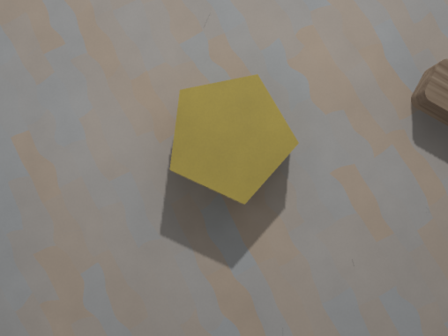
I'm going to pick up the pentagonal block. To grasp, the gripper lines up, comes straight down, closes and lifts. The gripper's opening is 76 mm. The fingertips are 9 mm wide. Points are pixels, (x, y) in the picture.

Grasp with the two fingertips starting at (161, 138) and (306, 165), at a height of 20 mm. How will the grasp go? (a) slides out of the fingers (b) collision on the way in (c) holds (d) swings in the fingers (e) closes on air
c
